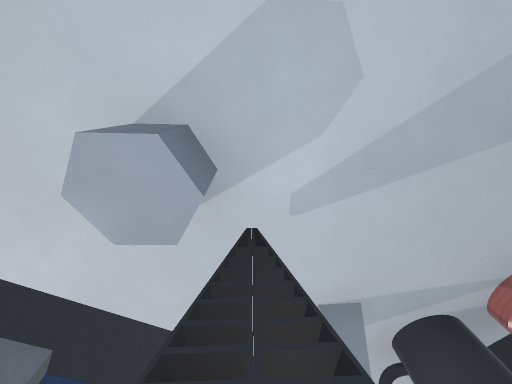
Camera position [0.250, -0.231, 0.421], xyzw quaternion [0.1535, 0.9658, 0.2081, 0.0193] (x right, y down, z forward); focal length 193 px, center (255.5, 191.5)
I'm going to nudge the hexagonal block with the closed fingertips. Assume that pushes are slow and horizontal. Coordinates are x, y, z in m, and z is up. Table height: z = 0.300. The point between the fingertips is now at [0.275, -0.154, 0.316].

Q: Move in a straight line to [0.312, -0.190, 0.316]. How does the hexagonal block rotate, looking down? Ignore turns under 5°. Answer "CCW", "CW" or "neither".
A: CW

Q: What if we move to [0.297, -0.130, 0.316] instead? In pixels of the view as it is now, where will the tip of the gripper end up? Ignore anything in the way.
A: [233, 271]
